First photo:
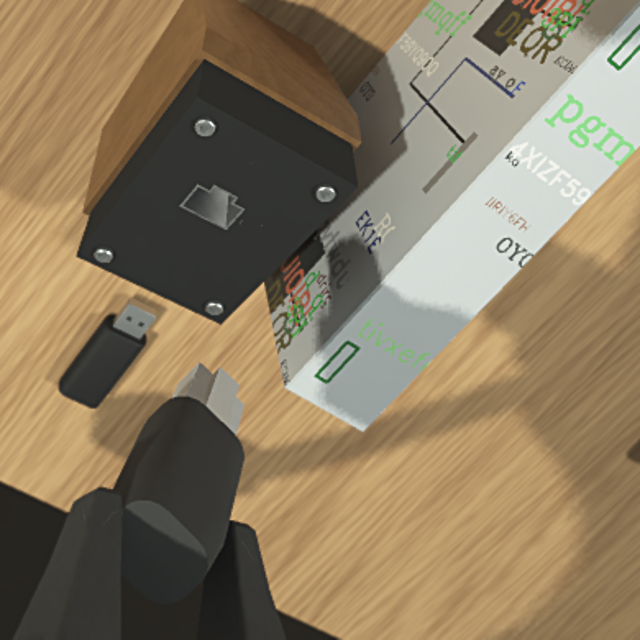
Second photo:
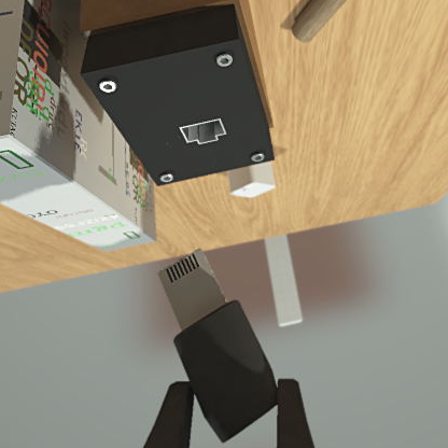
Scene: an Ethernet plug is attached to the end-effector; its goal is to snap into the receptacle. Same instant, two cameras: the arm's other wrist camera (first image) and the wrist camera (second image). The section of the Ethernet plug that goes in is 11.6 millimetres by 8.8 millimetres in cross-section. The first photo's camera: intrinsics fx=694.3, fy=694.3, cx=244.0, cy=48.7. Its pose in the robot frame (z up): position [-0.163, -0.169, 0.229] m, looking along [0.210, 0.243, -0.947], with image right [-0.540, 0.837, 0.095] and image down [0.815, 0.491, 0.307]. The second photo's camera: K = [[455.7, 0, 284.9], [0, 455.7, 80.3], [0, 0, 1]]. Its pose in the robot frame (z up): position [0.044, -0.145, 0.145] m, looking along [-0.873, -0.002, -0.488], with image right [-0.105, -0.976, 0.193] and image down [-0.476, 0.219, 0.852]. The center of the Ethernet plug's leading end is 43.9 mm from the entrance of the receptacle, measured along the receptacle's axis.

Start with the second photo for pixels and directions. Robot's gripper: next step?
Tilt the Ethernet plug's back end 23° to the left and 11° toward the viewer, pivoting on its tip. Turn it 6° anticlockwise, as seen from its back end. Move the Ethernet plug 7 mm to the right and 2 mm away from the viewer. Then slide it straight in.

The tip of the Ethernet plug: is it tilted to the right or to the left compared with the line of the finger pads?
left
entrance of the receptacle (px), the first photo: (212, 207)
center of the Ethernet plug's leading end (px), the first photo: (211, 393)
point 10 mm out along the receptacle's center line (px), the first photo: (208, 238)
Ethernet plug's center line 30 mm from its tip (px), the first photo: (169, 509)
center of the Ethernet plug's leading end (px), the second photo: (181, 261)
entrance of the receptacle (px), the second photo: (203, 130)
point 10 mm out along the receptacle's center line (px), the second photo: (204, 155)
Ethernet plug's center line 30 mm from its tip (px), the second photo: (235, 382)
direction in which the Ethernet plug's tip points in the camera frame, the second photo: [-0.51, -0.75, 0.42]
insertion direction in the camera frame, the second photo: [-0.16, -0.70, 0.69]
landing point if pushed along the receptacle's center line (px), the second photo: (180, 128)
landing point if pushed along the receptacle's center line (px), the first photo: (226, 228)

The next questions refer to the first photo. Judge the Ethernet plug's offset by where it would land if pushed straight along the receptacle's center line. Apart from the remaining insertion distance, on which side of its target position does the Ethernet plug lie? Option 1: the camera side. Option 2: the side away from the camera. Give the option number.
2

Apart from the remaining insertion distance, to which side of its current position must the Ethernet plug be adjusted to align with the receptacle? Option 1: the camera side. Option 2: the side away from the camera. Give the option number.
1
